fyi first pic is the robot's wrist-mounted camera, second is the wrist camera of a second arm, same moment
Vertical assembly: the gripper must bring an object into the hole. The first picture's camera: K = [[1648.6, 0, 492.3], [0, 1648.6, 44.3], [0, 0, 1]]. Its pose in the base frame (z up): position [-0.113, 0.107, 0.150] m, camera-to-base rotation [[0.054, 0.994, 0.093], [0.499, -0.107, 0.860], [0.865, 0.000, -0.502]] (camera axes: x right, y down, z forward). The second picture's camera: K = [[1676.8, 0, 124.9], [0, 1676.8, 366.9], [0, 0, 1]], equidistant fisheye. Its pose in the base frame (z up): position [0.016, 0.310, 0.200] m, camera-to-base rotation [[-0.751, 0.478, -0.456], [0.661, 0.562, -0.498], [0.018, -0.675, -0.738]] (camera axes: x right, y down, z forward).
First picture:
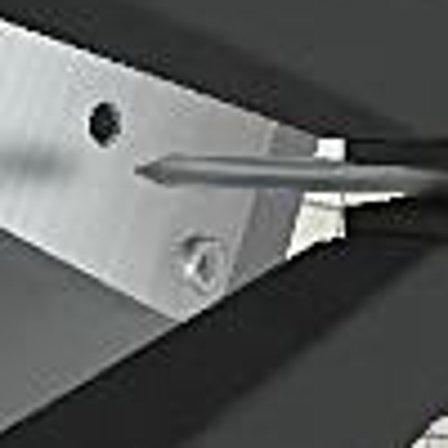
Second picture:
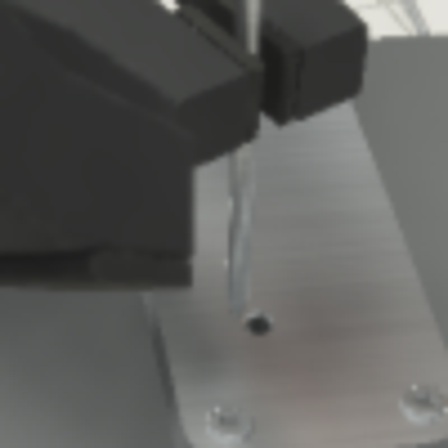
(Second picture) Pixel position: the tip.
(236, 319)
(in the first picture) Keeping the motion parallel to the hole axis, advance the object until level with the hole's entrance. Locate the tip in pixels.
(107, 169)
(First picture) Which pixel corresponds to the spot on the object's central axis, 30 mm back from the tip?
(411, 177)
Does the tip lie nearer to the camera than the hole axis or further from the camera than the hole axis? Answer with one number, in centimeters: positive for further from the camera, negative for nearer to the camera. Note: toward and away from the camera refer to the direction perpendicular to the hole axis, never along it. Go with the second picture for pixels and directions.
-0.28
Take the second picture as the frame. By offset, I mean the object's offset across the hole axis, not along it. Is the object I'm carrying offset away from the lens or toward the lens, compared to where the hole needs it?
It's offset toward the lens.
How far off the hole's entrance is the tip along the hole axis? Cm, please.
0.33 cm
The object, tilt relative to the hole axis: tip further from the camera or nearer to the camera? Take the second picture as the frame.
Nearer
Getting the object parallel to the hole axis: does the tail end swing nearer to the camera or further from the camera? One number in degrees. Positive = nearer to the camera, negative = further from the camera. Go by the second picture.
+5
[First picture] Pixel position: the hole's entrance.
(106, 124)
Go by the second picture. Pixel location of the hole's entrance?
(258, 323)
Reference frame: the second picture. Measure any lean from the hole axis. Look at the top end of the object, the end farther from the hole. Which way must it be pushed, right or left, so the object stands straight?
Right
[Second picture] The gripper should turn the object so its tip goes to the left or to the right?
So the tip goes to the left.
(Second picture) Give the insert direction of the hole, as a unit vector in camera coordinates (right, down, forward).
[-0.02, 0.67, 0.74]
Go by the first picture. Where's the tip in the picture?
(136, 171)
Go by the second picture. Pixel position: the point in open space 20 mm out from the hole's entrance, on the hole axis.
(271, 204)
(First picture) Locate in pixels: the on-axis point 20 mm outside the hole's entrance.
(290, 130)
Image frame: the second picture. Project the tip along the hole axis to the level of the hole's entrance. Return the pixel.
(234, 337)
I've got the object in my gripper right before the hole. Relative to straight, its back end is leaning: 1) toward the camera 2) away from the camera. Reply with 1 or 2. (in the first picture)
1
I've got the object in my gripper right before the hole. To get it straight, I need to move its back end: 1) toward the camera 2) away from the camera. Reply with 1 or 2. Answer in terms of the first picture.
2
